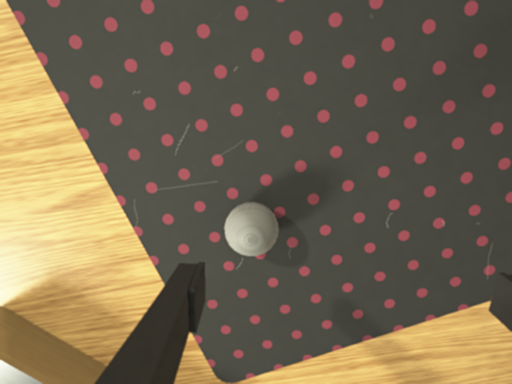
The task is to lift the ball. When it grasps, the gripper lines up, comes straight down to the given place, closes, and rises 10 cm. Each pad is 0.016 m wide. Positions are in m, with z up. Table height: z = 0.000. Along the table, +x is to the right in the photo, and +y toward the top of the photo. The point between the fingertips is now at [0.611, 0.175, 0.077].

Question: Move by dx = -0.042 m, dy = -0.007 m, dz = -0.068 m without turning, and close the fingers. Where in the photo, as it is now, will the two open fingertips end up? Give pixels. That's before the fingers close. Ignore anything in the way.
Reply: [154, 227] and [336, 233]

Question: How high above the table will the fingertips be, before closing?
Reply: 0.008 m

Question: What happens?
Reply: It's held firmly, and lifts cleanly.

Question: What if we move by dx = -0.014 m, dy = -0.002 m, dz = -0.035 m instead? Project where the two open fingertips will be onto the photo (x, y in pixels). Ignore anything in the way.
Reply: [188, 245] and [410, 253]

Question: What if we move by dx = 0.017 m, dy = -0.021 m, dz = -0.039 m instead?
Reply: [254, 275] and [465, 283]

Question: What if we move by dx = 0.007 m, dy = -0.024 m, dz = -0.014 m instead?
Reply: [229, 314] and [475, 323]

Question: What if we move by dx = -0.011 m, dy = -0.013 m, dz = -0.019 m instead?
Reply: [190, 283] and [431, 292]
